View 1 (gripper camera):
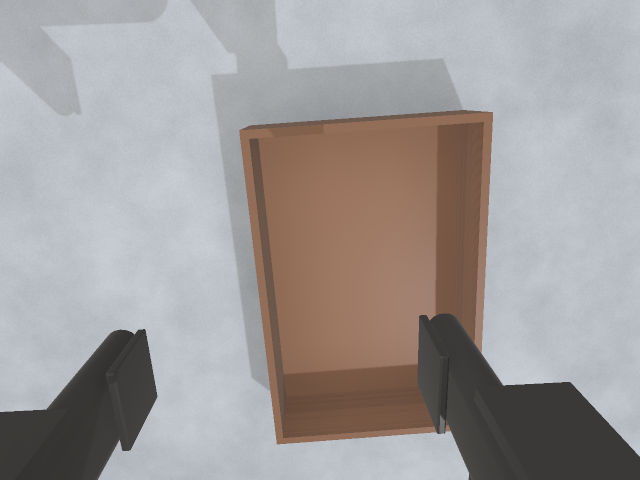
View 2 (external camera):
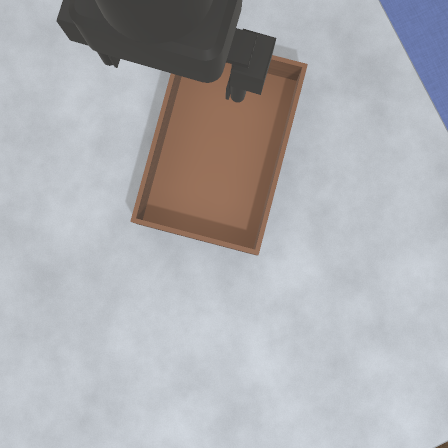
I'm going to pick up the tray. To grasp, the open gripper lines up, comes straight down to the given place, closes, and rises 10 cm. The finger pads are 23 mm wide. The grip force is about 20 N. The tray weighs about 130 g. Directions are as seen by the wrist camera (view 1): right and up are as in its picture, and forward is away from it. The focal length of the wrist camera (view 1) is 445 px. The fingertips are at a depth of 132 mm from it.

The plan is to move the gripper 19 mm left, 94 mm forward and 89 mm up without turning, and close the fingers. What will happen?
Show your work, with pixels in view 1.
Open fingertips: [185, 136] and [340, 130]
Their height above the table: 10 mm
Way in: a finger hits the tray at [347, 128].
Answer: A finger hits the tray on the way in.

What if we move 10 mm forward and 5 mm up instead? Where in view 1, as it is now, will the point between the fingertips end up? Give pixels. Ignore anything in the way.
[288, 334]

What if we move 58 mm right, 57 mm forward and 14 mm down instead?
[432, 355]

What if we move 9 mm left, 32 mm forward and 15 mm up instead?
[267, 292]

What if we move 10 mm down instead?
[285, 389]
